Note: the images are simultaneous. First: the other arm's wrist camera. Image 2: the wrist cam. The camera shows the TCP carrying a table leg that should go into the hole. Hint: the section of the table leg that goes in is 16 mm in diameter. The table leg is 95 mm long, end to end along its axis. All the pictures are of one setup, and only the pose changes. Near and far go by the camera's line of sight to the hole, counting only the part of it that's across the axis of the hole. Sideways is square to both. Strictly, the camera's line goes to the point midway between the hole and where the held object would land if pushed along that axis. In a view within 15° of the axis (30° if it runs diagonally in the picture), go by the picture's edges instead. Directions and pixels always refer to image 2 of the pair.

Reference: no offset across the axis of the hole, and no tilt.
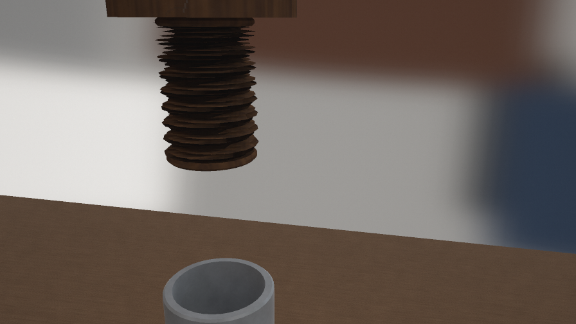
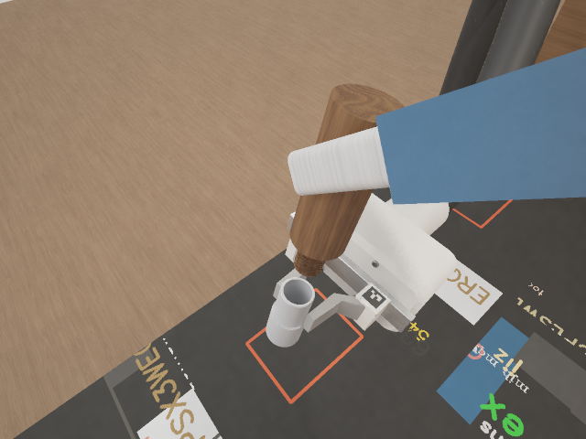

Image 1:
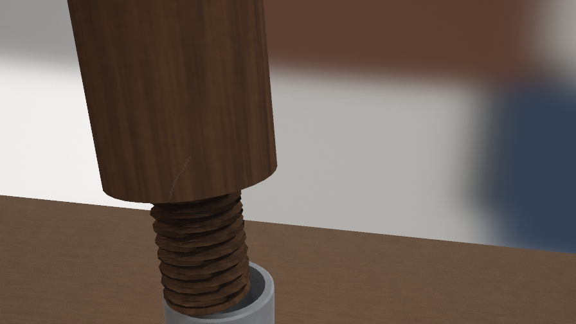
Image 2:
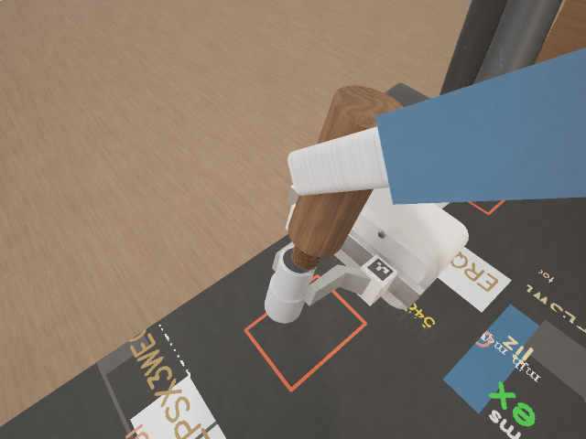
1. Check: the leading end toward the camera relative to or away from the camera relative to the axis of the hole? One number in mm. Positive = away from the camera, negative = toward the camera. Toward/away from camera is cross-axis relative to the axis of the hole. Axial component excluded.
2
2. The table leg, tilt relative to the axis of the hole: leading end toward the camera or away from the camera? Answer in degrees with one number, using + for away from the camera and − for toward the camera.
4
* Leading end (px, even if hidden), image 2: x=304, y=258

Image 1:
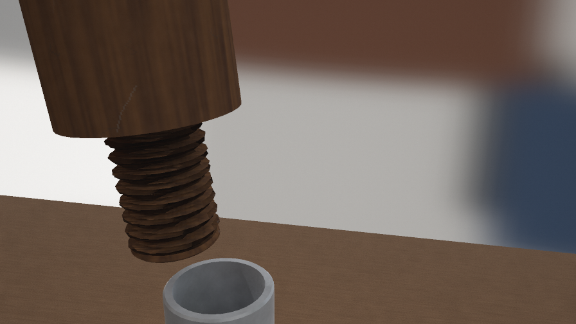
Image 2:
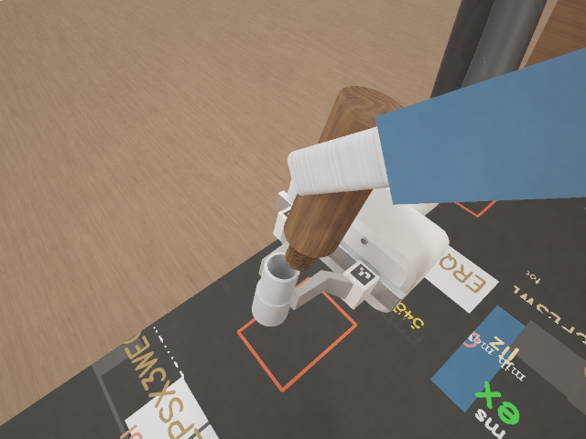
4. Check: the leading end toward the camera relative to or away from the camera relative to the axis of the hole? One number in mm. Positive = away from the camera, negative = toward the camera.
-1
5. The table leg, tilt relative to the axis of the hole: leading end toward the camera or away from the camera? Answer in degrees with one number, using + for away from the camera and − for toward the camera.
2
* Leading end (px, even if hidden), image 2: x=298, y=259

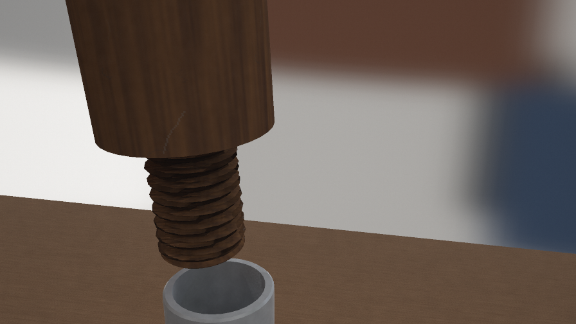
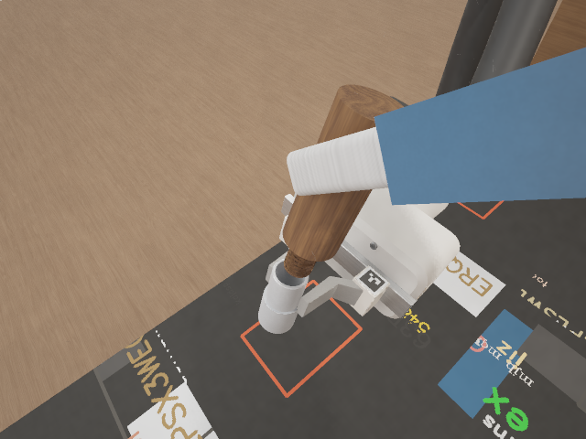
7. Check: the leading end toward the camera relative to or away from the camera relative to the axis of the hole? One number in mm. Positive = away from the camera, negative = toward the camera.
-1
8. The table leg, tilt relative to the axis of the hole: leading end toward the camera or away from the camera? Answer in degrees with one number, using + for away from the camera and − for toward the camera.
-2
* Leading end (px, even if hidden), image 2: x=297, y=266

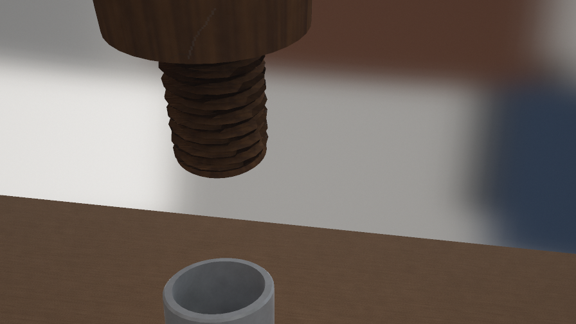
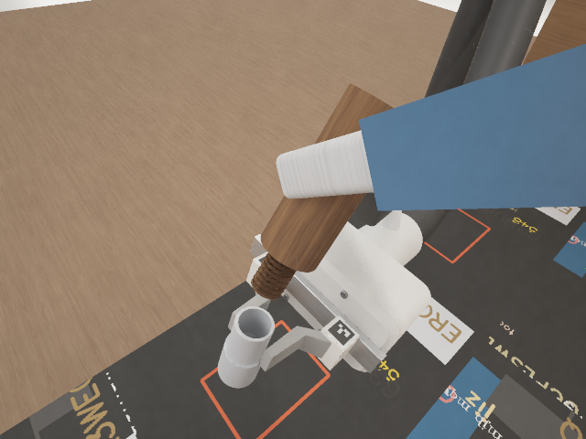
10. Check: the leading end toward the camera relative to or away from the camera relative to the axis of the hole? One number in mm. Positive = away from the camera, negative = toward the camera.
1
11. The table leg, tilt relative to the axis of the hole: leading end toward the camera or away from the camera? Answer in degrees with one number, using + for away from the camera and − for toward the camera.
-17
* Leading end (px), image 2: x=265, y=288

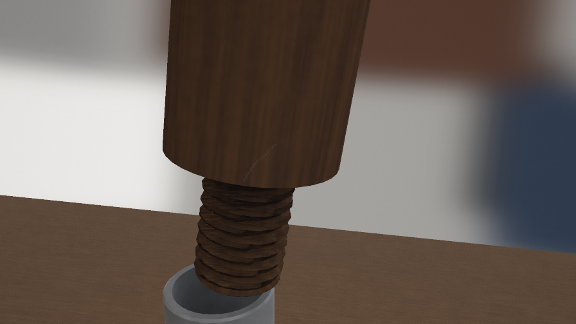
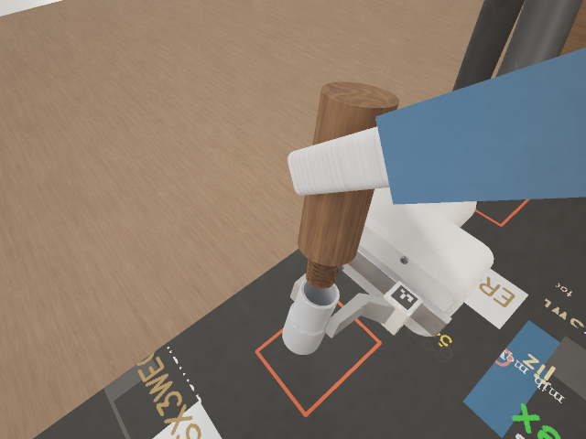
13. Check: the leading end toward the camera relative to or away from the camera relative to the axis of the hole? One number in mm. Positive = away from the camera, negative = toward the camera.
4
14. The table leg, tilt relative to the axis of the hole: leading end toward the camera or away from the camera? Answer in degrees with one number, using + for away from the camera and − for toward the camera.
-5
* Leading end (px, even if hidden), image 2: x=320, y=278
